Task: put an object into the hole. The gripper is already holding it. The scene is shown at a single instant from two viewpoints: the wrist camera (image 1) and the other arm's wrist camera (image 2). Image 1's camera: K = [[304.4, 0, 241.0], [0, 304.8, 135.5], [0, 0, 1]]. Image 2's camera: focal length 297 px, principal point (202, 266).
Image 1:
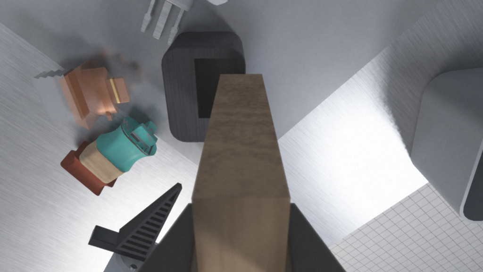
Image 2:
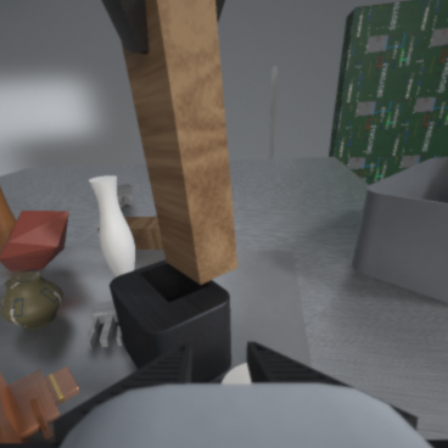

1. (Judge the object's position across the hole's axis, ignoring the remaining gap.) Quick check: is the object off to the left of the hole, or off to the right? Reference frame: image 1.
It's off to the right.
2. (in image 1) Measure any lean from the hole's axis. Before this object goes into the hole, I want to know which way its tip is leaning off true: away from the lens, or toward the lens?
Away from the lens
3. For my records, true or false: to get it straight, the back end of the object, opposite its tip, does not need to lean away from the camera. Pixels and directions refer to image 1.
False
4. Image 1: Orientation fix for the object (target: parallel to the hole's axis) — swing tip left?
Yes
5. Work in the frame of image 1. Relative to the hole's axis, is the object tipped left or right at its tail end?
Left
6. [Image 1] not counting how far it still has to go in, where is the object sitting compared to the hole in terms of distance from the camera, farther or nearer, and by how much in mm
farther, 7.0 mm
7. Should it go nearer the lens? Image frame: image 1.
Yes
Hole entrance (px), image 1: (216, 89)
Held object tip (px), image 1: (241, 104)
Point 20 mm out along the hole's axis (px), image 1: (215, 102)
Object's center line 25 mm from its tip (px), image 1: (241, 120)
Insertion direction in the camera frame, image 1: [-0.04, -0.49, 0.87]
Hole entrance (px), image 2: (172, 279)
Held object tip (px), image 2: (200, 264)
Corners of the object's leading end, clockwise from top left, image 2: (166, 261), (199, 248), (237, 267), (200, 284)
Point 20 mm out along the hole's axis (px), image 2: (168, 248)
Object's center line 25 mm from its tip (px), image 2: (194, 224)
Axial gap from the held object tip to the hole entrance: 7.5 mm
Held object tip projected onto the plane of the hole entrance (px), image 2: (200, 275)
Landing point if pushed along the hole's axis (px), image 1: (241, 100)
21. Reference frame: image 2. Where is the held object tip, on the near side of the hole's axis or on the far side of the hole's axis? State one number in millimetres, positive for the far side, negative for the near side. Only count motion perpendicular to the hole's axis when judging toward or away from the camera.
0.7
